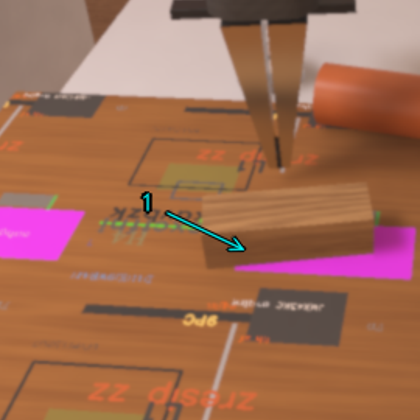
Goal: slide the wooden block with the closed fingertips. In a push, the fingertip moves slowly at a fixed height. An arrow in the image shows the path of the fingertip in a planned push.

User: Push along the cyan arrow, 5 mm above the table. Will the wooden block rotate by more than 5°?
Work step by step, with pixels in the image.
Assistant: The push goes from (167, 213) to (242, 249).
In the image, it goes mostly right.
The center of mass is at (288, 224). Projected to the push's height, it's at (289, 234).
The push's line passes below the center of mass.
Pushing right, below the center of mass, turns it counterclockwise.
Answer: Yes
